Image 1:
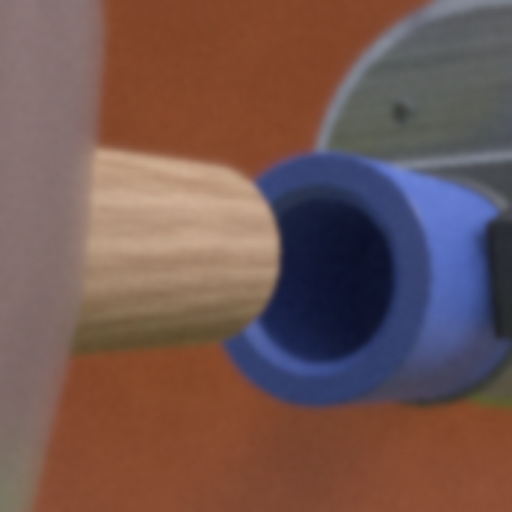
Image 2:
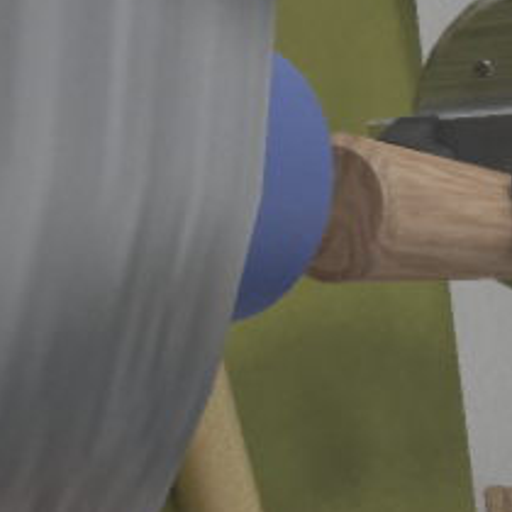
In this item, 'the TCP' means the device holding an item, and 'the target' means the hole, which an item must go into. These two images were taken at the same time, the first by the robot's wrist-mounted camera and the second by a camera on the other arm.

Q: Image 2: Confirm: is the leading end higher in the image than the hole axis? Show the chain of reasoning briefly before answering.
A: Leading end at (327, 207), hole at (214, 181)
Gap along the axis ≈ 23.8 mm
Pushed straight in, it lands at (227, 196)
Its miss has a component of 13.3 px down in the image
Scale that way ≈ 7.93 px/mm
Offset = 13.3 / 7.93 = 1.7 mm
Final answer: No
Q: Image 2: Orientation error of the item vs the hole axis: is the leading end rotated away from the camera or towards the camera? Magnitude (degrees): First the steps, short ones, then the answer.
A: Leading end at (327, 207)
50 mm back along its center line: (456, 222)
If it were straight, that would be at (467, 223)
The difference has a component of 11.6 px away from the camera
At about 4.81 px/mm, that's 11.6 / 4.81 = 2.4 mm
Its tail end leans asin(2.4 / 50) = 3° that way, so its leading end points towards the camera
Final answer: 3° towards
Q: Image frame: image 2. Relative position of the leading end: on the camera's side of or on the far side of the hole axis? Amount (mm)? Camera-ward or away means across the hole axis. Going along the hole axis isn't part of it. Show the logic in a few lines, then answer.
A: Image 2: leading end at (327, 207), hole at (214, 181)
Image 1: leading end at (210, 255), hole at (313, 280)
Let g be the gap along the axis, d the offset away from image 2's camera, and s the offset downward in image 2
s ≈ 1.7 mm
In image 2 it looks 16.9 mm out along the axis: 0.63 g - 0.77 d + 0.01 s = 16.9
In image 1 it looks -1.9 mm across the axis (down is positive): 0.97 d + 0.24 s = -1.9
Solving: g = 23.9 mm, d = -2.4 mm
Final answer: 2.4 mm to the camera's side
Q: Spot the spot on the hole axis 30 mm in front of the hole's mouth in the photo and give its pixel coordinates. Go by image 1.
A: (195, 269)
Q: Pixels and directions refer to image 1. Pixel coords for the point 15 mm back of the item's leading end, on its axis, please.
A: (140, 253)
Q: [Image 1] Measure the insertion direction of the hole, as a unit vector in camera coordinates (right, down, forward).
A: [0.59, -0.04, 0.81]
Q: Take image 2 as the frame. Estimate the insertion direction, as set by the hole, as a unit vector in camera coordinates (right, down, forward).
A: [-0.54, 0.02, -0.84]
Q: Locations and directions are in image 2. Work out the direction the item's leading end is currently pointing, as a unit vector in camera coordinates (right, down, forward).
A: [-0.50, 0.02, -0.86]
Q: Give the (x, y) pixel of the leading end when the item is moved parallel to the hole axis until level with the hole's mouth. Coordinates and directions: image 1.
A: (301, 266)
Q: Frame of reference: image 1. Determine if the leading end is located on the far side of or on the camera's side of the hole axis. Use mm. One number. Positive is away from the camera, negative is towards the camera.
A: 2.2
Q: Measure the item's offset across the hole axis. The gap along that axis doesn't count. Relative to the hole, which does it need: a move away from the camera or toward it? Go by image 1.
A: toward
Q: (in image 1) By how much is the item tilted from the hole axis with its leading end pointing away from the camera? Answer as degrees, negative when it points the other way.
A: 1
